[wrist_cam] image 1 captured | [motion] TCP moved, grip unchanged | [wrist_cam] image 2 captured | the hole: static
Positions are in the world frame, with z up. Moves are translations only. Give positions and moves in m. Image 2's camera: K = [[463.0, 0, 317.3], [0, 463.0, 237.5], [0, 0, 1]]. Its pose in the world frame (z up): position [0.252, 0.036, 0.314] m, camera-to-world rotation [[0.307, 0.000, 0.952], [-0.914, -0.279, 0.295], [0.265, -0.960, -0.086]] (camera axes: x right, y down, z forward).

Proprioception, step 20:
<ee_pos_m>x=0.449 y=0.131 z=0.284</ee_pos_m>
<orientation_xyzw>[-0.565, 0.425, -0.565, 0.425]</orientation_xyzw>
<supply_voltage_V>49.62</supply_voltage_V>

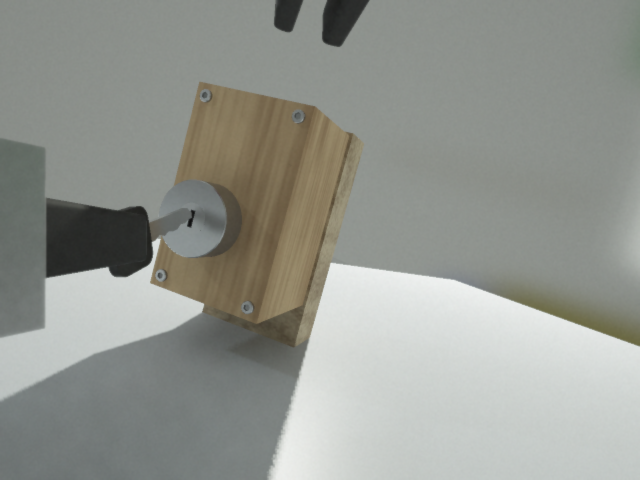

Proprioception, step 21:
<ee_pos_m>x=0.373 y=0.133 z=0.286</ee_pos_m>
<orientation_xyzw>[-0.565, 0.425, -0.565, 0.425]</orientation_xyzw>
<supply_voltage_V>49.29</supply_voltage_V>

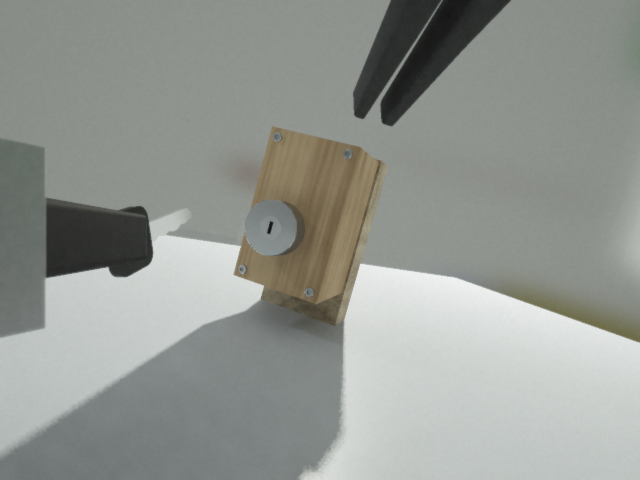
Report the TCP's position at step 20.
x=0.449 y=0.131 z=0.284

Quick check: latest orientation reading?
[-0.565, 0.425, -0.565, 0.425]

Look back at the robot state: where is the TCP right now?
x=0.373 y=0.133 z=0.286
